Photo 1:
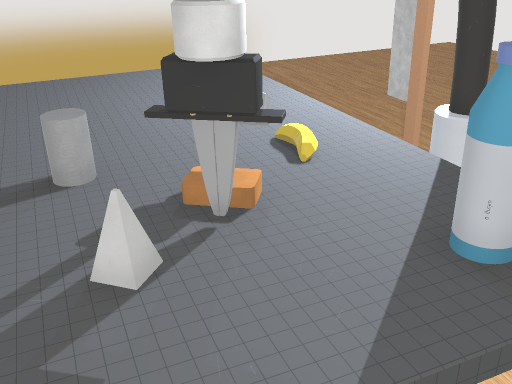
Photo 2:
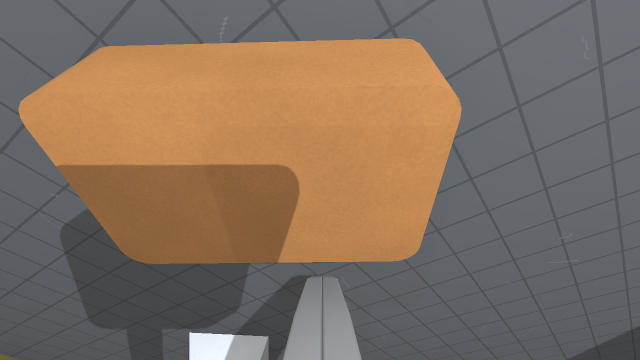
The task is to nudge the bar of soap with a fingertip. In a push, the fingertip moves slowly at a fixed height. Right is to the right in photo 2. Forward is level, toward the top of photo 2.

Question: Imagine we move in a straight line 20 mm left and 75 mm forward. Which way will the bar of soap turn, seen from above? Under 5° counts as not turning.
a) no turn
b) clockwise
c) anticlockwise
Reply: a

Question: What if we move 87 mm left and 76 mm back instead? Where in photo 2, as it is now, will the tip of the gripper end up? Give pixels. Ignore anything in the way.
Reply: [165, 352]

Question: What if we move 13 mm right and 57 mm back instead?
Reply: [346, 339]

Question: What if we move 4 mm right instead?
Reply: [332, 281]

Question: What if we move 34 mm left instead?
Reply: [235, 280]

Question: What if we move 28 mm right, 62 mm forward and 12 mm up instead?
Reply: [446, 188]
